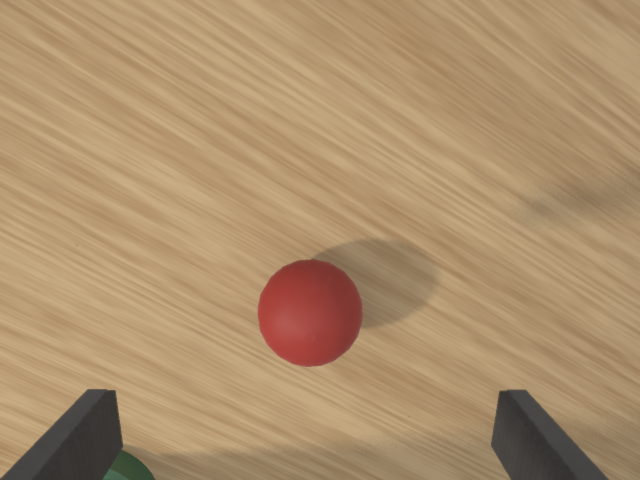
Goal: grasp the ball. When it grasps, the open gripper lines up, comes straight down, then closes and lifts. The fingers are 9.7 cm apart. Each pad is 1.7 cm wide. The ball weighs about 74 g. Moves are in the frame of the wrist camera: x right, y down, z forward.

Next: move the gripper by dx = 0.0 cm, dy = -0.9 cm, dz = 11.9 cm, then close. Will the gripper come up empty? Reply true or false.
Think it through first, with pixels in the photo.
Open fingertips: (230, 304) and (398, 305)
Their height above the table: 3.5 cm
Way in: clear.
The fingers overlap it by 2.7 cm from their tips.
Width at the pads: 6.0 cm
Once gripped, the pads press on it about 10° from head-on.
Weight: about 74 g
Center of mass: (310, 311), 0.6 cm horizontally from the middle of where it's gripped
The pads can hold that.
Answer: false

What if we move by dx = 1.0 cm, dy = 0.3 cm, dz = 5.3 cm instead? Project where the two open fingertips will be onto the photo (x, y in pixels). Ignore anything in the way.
(216, 361) and (458, 362)

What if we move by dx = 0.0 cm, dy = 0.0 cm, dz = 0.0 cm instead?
(118, 417) and (492, 417)
